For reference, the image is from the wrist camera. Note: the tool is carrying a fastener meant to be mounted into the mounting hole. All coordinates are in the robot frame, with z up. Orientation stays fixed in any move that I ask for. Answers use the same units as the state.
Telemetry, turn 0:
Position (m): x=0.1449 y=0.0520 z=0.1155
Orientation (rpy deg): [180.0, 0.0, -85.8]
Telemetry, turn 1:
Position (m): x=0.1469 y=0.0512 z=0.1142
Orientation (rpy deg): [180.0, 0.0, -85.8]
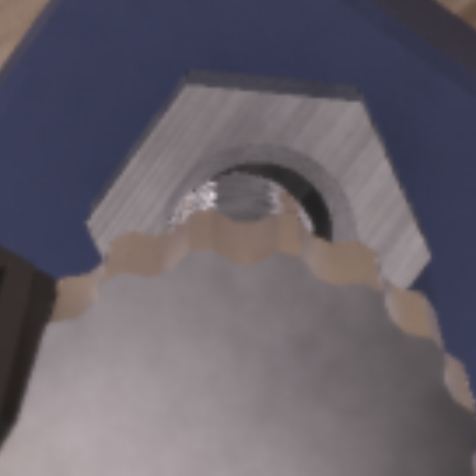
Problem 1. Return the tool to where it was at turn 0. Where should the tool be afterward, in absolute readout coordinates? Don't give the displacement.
x=0.1449 y=0.0520 z=0.1155
